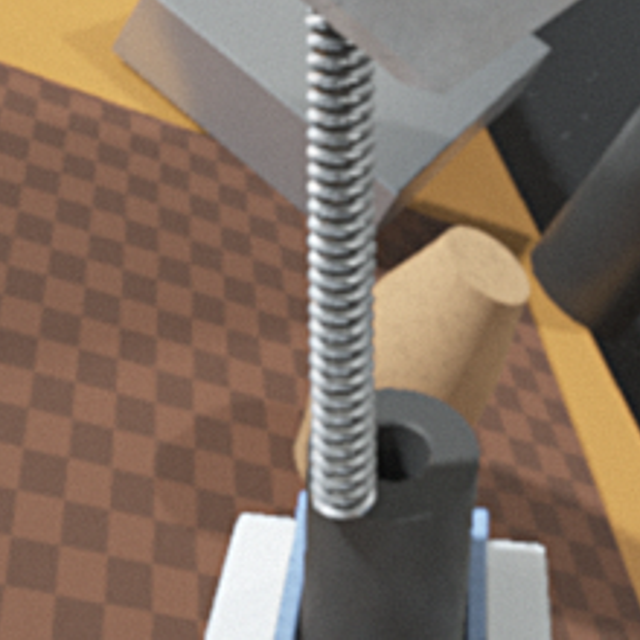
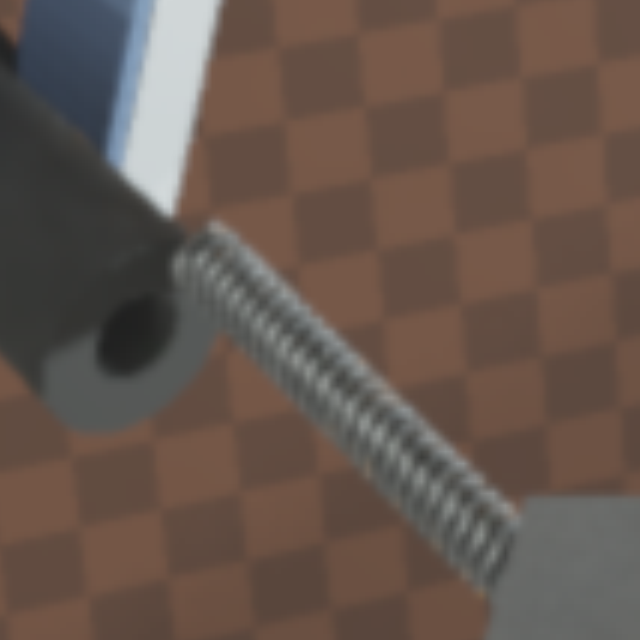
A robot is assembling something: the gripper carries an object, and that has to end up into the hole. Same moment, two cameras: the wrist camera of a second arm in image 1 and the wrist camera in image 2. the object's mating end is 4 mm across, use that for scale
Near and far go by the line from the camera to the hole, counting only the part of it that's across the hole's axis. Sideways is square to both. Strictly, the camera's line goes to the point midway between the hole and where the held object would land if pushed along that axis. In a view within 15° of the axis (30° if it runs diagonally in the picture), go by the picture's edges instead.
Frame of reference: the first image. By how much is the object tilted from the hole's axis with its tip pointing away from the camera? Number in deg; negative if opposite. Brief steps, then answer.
If it were straight, the object would be seen about 44° from end-on
It's seen about 50° from end-on
Its back end leans 50 - 44 = 6° away from the camera, so its tip points towards the camera
So: -6
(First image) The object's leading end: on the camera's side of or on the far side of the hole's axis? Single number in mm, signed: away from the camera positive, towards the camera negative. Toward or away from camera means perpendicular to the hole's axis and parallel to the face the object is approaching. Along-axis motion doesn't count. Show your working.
The first image: tip at (343, 497), hole at (393, 449)
The second image: tip at (200, 253), hole at (137, 337)
Let g be the gap along the axis, d the offset away from the first image's camera, and s the offset to the right in the first image
s ≈ -3.0 mm
In the first image it looks -2.9 mm out along the axis: 0.72 g + 0.69 d + 0.02 s = -2.9
In the second image it looks -5.3 mm across the axis (down is positive): 0.69 d + 0.73 s = -5.3
Solving: g = 0.4 mm, d = -4.5 mm
So: -4.5
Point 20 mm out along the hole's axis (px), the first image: (410, 186)
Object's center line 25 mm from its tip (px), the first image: (341, 123)
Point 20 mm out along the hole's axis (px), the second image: (350, 548)
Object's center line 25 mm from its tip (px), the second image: (489, 544)
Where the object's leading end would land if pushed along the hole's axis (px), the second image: (197, 250)
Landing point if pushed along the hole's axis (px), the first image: (343, 501)
